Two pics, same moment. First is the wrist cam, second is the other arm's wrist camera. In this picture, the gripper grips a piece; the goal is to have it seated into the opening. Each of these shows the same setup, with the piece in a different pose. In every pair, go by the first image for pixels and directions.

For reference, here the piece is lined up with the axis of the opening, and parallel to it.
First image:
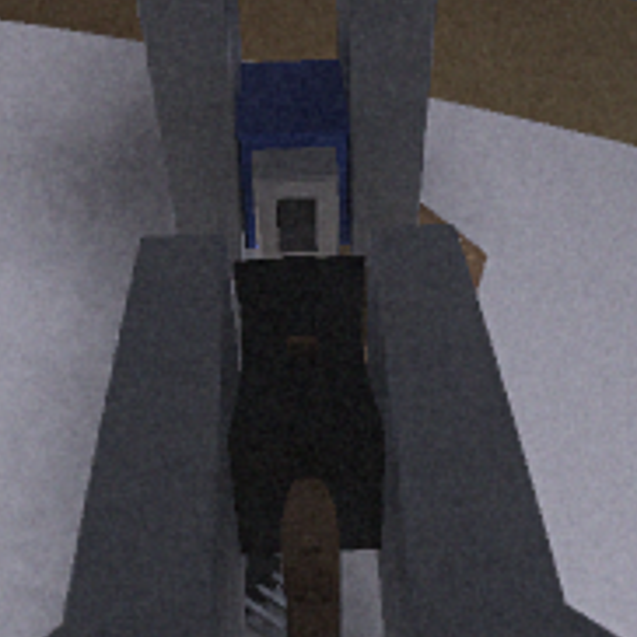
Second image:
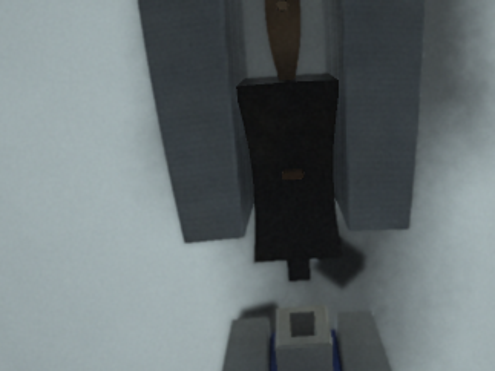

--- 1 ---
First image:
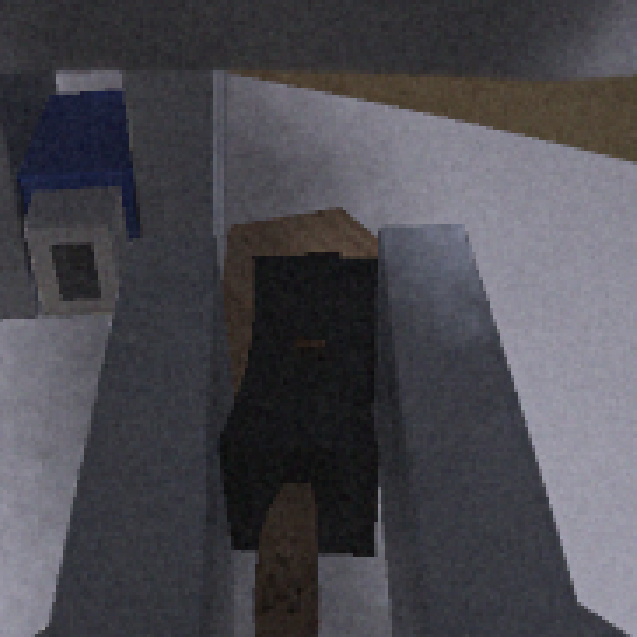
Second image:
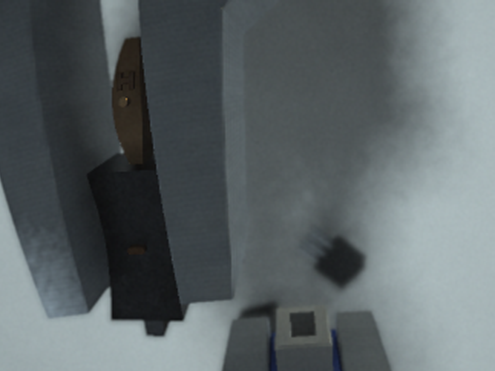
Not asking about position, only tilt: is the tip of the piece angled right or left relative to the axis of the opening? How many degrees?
6° right

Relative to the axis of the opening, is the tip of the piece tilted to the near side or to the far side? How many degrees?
3° to the near side

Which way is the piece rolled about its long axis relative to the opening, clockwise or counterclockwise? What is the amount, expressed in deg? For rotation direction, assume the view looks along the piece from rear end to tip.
0°

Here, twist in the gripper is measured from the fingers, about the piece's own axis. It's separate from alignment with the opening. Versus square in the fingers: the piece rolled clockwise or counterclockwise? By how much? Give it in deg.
0°
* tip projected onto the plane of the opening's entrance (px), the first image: (324, 272)

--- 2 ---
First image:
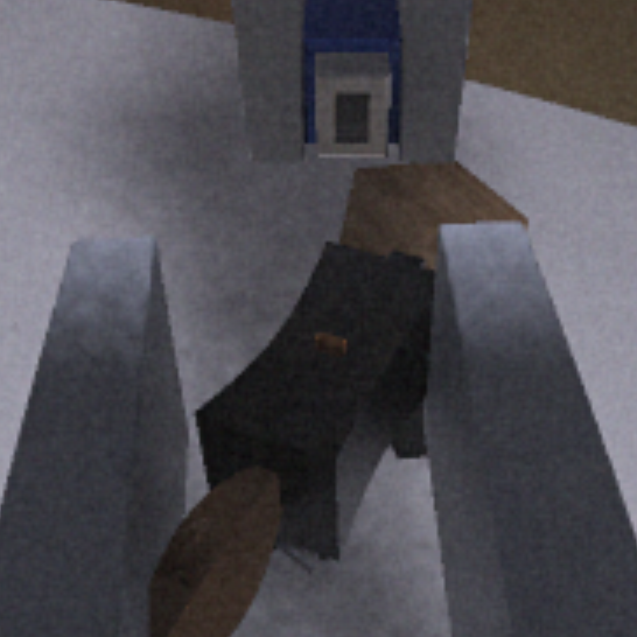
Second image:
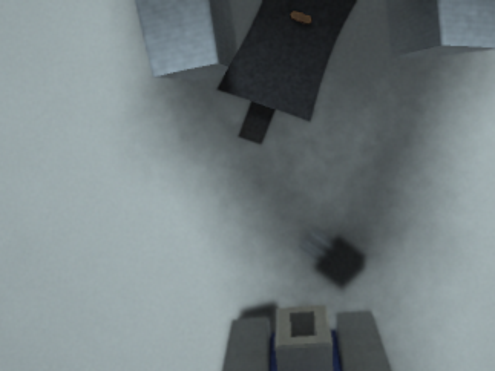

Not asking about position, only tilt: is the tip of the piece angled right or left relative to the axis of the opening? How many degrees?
25° right

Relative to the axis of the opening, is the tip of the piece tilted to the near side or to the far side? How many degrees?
3° to the near side

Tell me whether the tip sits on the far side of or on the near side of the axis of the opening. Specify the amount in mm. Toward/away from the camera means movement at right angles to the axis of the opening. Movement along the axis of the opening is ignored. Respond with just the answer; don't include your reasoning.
1.8 mm to the far side

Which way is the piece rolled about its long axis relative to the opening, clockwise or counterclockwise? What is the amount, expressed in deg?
1° counterclockwise

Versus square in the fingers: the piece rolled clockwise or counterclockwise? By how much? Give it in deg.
1° counterclockwise
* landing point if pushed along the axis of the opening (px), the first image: (396, 129)

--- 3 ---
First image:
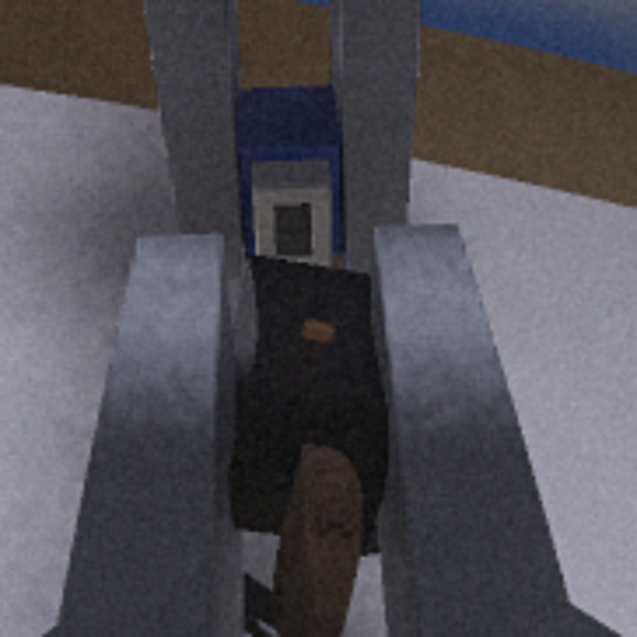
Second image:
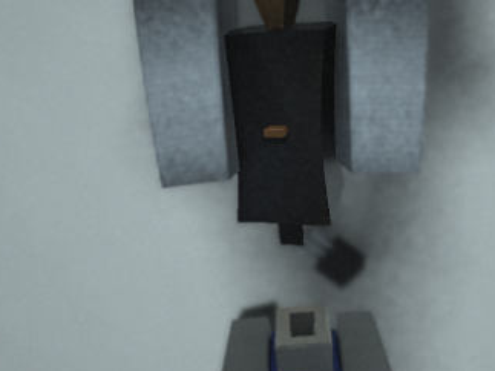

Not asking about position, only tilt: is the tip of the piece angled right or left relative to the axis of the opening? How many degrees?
1° left

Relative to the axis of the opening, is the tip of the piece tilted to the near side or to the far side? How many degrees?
6° to the far side

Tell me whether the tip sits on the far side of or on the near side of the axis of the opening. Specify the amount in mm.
1.5 mm to the near side

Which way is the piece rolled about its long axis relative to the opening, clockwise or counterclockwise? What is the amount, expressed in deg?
14° clockwise

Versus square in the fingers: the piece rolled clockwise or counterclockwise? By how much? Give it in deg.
14° clockwise
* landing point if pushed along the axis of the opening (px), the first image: (293, 218)
